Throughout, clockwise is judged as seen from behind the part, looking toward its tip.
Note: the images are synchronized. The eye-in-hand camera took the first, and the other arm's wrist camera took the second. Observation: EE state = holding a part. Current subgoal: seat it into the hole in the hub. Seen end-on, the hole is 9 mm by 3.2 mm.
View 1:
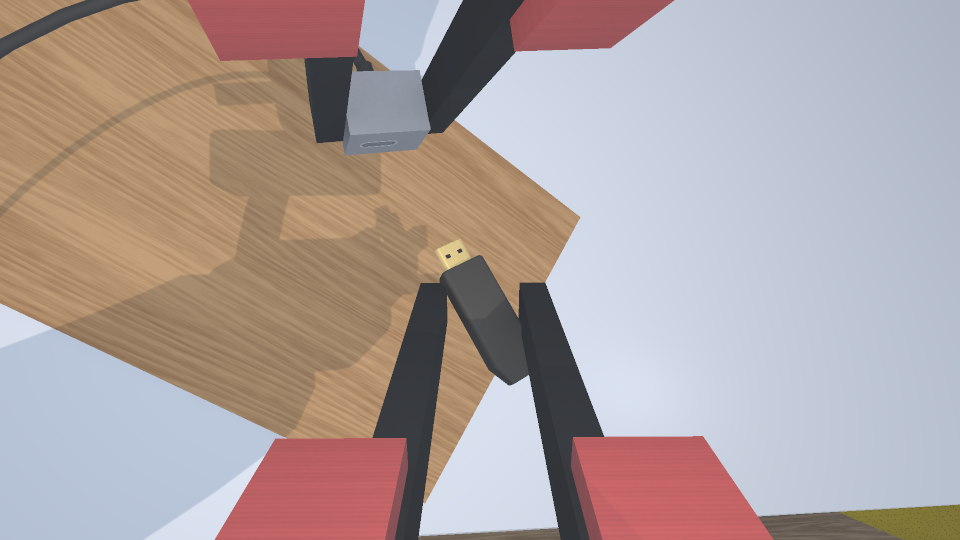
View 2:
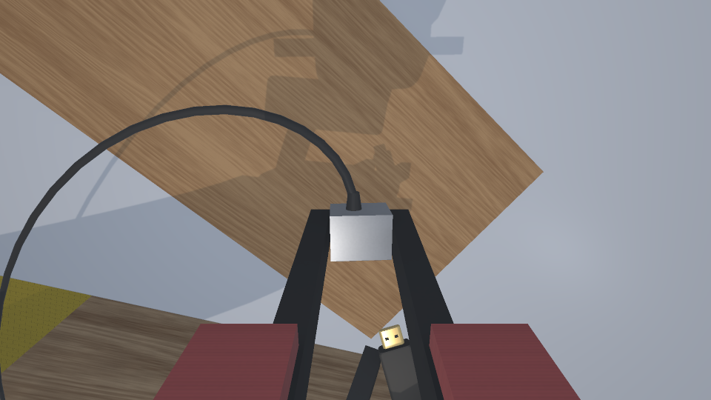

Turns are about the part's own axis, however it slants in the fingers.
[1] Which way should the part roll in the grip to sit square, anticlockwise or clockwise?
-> anticlockwise

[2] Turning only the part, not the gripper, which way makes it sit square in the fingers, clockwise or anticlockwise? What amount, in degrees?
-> anticlockwise, 15.8°
